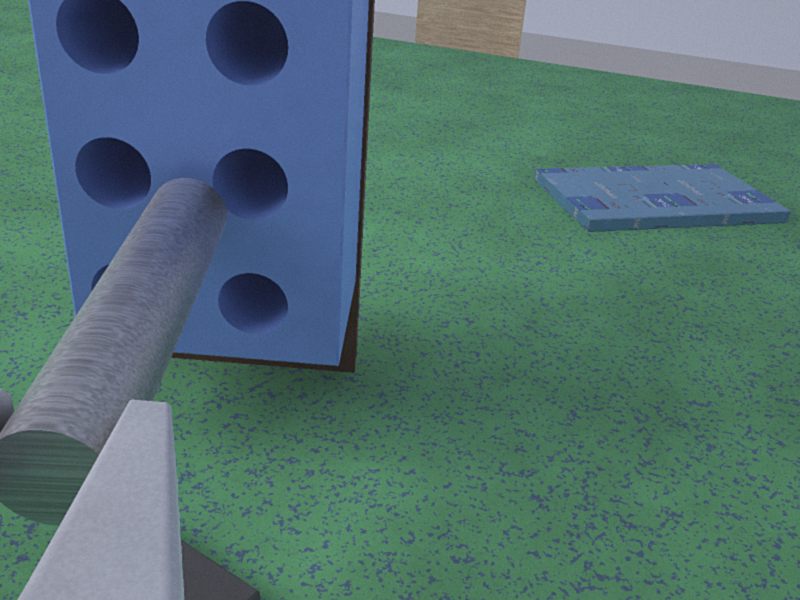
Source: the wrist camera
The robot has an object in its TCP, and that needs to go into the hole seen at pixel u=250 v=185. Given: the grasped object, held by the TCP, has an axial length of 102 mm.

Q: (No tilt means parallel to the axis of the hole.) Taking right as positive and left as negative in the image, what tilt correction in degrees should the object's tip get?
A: 3°
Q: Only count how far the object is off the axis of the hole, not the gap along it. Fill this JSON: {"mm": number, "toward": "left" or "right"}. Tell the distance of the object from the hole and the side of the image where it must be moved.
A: {"mm": 16, "toward": "right"}
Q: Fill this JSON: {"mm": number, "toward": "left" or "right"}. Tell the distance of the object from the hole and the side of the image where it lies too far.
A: {"mm": 16, "toward": "left"}
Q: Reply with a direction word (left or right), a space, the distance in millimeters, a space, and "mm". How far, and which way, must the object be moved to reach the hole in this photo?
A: right 16 mm
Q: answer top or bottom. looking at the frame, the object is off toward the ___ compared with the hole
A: bottom
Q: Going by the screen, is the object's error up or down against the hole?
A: The error is down on the screen.
